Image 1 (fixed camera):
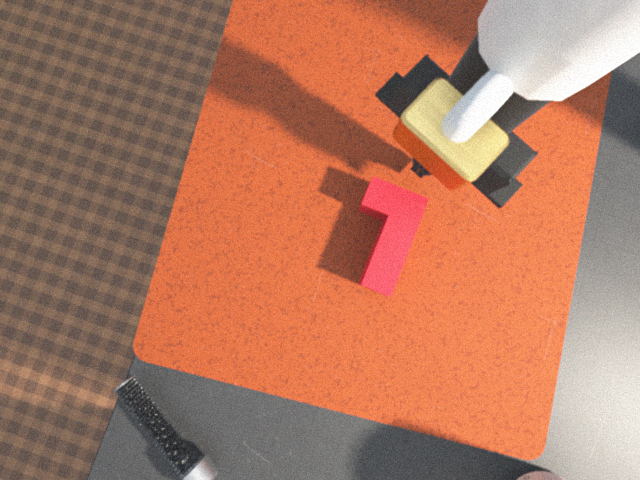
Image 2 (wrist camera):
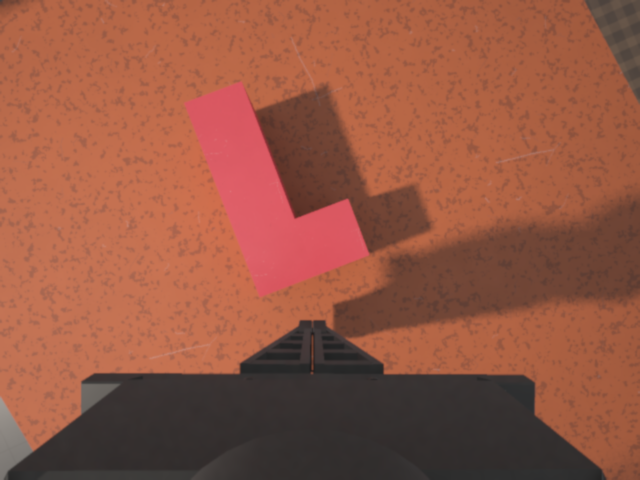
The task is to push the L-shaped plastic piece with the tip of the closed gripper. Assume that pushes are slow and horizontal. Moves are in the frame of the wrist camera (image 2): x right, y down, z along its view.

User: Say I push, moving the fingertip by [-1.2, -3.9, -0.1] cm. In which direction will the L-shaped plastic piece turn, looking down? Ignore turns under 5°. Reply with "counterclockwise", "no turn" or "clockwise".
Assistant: no turn
